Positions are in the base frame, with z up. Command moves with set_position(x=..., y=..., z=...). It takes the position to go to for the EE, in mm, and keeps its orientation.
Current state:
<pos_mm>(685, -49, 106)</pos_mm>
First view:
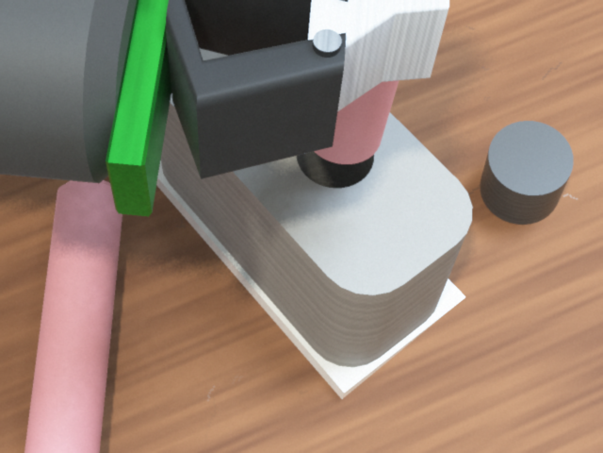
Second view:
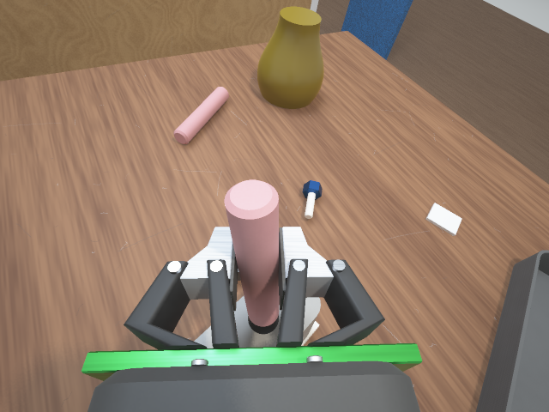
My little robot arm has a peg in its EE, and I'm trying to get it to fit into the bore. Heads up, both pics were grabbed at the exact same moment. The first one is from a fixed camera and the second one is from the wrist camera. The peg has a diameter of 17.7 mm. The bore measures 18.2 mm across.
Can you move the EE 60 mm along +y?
set_position(x=685, y=11, z=106)
